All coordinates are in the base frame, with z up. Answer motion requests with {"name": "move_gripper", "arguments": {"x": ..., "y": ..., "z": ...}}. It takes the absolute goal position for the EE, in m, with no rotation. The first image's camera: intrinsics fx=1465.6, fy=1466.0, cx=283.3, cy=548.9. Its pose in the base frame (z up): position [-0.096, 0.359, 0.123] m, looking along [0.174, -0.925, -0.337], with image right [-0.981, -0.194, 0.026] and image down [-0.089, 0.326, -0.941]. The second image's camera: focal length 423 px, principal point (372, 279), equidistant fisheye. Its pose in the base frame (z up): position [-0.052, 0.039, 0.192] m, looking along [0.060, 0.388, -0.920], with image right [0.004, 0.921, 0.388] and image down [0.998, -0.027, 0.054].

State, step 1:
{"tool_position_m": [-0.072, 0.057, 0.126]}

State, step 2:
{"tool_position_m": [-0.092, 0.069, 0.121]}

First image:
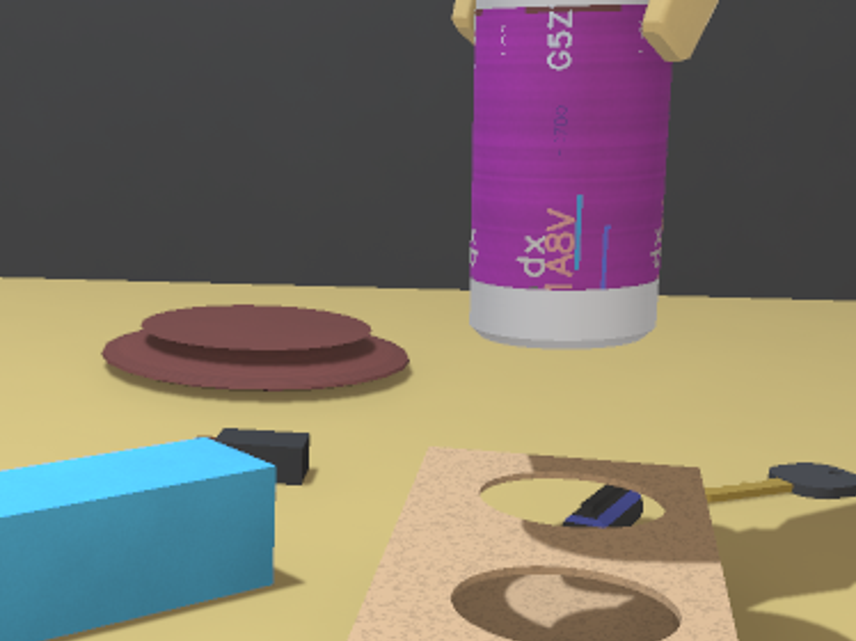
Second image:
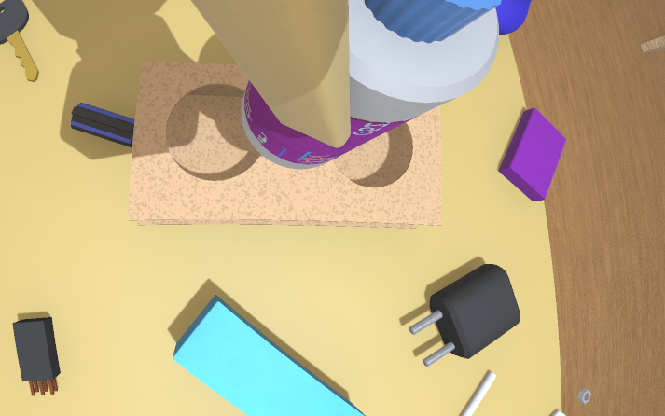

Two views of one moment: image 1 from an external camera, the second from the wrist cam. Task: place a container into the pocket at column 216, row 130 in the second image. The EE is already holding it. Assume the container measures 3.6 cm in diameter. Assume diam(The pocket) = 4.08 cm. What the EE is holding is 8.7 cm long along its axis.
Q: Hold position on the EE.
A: {"name": "move_gripper", "arguments": {"x": -0.092, "y": 0.069, "z": 0.121}}
